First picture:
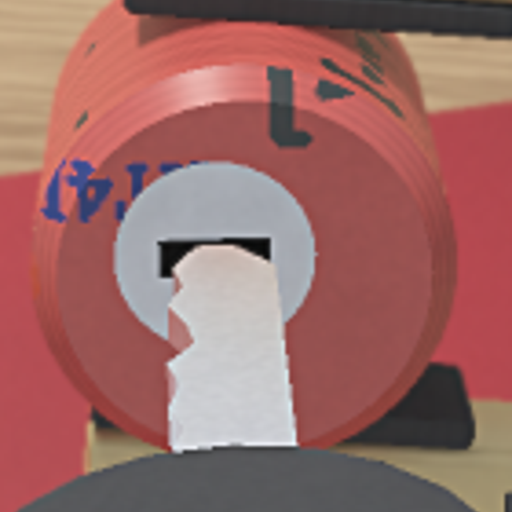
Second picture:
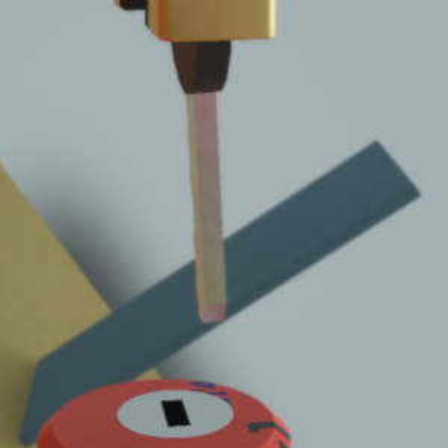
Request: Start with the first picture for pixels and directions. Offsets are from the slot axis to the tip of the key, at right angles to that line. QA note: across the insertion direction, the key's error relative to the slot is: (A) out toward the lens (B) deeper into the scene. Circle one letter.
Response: A
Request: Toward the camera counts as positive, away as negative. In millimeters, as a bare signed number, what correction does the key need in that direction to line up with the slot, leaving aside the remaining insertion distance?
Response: -4
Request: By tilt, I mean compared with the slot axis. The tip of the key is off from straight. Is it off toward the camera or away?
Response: toward
